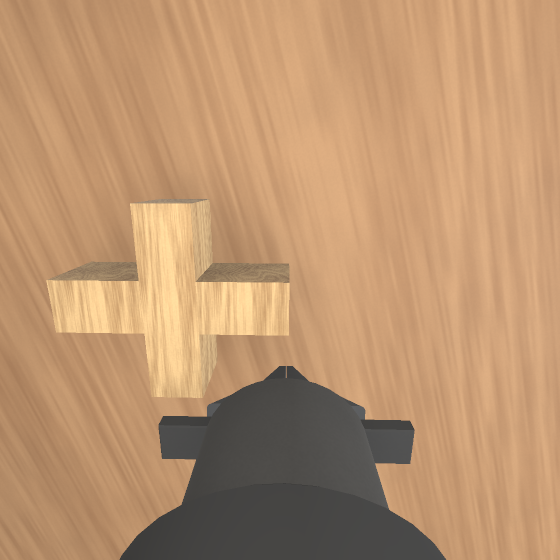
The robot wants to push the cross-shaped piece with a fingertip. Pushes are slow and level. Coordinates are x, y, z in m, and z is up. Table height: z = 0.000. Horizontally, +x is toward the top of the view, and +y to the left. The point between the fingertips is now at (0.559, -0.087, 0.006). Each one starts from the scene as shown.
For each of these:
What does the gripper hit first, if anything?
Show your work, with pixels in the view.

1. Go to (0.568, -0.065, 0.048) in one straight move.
Path of the gripper's tip: (286, 369) to (226, 406)
Height above the table: 0.006 m to 0.048 m
Nothing is in the way.
Answer: Nothing

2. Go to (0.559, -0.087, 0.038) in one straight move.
Path of the gripper's tip: (286, 369) to (285, 412)
Height above the table: 0.006 m to 0.038 m
Nothing is in the way.
Answer: Nothing

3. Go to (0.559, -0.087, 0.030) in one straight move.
Path of the gripper's tip: (286, 369) to (285, 400)
Height above the table: 0.006 m to 0.030 m
Nothing is in the way.
Answer: Nothing
